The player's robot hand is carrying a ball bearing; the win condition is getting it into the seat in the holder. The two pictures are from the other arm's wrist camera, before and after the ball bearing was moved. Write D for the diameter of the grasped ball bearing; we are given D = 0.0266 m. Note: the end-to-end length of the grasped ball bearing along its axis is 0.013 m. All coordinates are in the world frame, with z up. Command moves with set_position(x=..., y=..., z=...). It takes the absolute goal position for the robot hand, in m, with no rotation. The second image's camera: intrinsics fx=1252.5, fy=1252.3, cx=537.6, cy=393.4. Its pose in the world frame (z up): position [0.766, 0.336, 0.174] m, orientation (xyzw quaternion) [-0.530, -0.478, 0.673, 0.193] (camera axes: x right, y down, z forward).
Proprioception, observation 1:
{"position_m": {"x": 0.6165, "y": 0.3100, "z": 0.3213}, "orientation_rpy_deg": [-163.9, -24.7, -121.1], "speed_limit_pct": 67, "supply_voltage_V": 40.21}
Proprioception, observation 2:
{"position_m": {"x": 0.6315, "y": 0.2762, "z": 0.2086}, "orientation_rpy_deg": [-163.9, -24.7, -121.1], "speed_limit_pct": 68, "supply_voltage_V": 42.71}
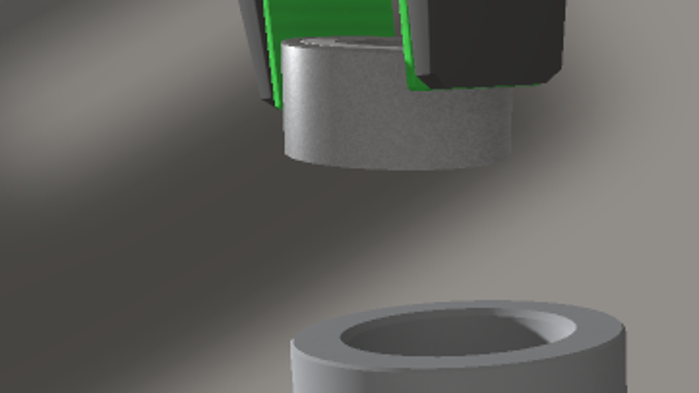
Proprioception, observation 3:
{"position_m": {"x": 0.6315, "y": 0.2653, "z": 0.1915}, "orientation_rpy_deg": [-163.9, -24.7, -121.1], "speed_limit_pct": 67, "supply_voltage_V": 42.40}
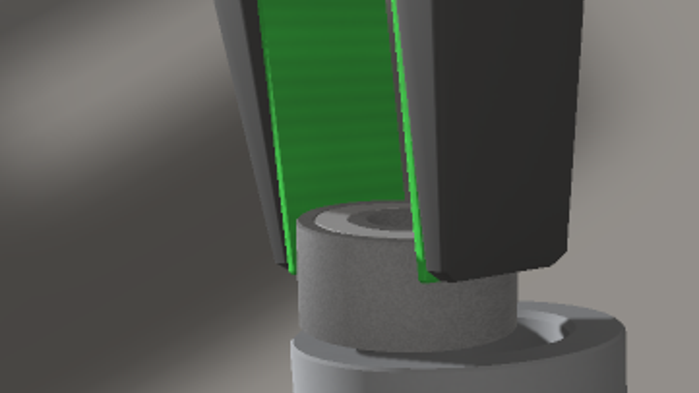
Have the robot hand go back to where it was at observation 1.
set_position(x=0.6165, y=0.3100, z=0.3213)
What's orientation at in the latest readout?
[-163.9, -24.7, -121.1]
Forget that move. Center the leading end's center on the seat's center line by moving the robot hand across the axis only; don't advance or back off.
set_position(x=0.6290, y=0.2699, z=0.1885)
